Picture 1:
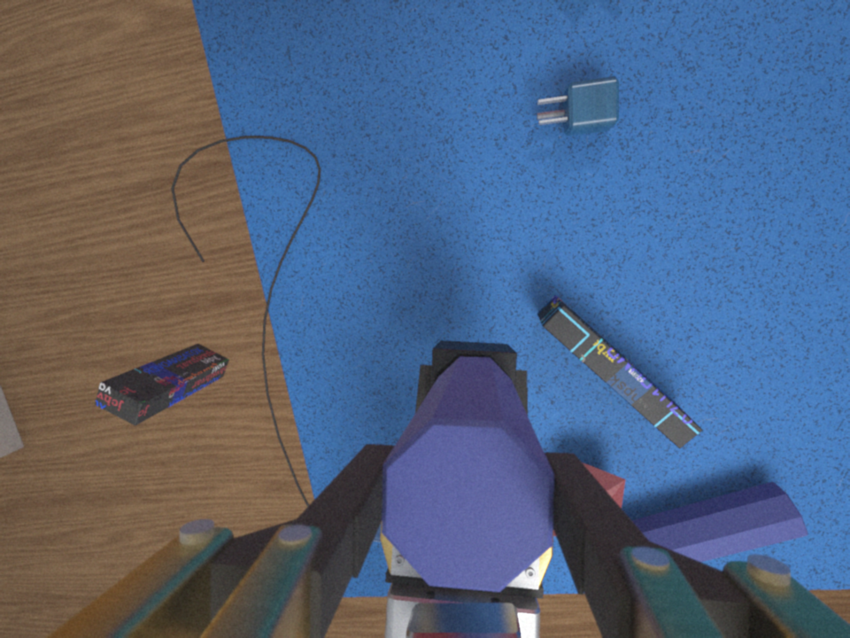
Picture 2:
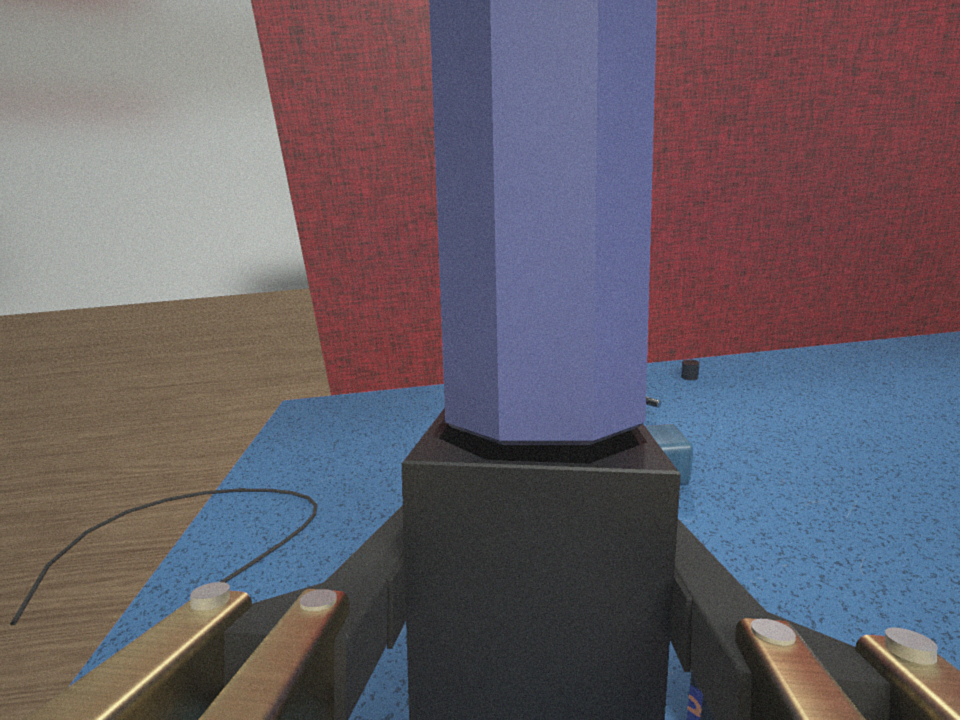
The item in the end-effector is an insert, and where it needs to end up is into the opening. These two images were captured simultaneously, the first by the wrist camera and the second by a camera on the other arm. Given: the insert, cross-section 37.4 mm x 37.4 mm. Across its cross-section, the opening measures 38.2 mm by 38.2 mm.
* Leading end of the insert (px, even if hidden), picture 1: (474, 392)
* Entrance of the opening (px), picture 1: (472, 392)
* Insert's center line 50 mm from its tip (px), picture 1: (472, 416)
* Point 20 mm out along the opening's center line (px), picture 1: (472, 400)
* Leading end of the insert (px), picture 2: (542, 416)
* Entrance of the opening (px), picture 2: (537, 426)
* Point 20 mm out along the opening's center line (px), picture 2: (539, 328)
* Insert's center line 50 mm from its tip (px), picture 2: (540, 159)
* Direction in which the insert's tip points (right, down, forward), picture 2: [0.02, 0.99, 0.15]
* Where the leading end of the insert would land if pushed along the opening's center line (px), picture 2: (542, 425)
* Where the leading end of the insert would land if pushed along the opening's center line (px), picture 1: (474, 392)
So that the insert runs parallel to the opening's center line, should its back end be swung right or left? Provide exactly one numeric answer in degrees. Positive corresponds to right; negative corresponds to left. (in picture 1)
1
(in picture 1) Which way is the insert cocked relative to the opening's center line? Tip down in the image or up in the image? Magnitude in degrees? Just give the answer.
0 degrees
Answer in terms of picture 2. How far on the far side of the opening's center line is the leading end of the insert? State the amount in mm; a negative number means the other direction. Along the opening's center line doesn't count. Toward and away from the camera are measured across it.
0.4
